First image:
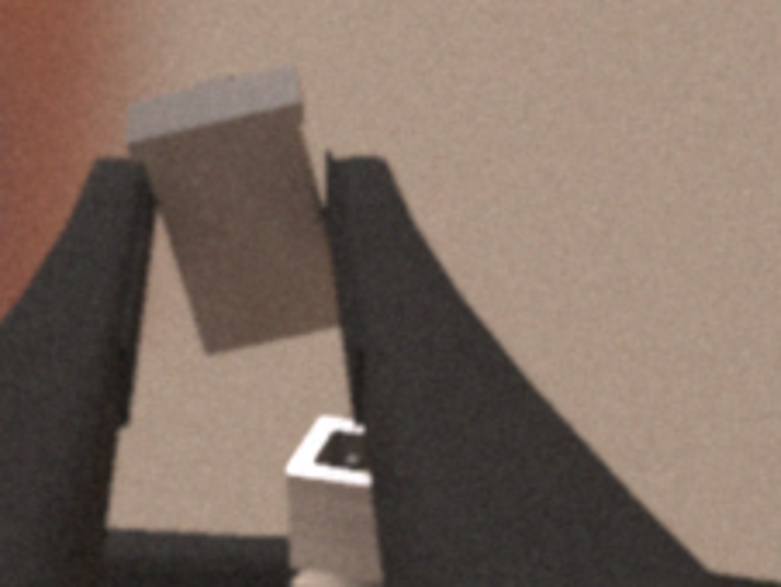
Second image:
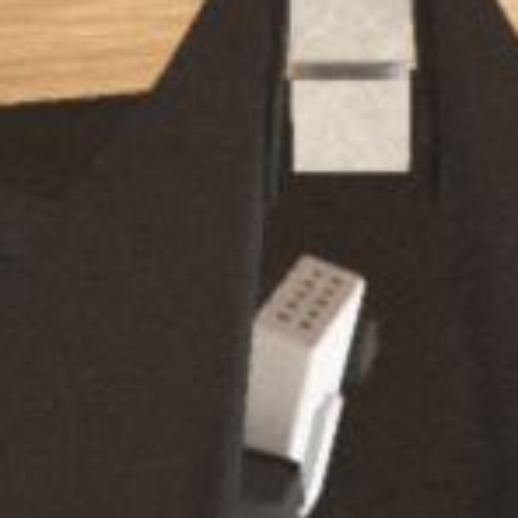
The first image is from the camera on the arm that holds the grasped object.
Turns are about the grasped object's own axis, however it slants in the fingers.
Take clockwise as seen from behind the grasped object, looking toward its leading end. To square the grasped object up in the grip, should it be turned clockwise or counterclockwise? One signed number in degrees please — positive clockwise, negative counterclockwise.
1
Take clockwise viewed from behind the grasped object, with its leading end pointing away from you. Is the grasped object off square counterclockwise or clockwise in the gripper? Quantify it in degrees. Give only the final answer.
Counterclockwise, 1 degree
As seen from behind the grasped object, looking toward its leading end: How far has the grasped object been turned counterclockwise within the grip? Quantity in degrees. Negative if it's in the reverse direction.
1
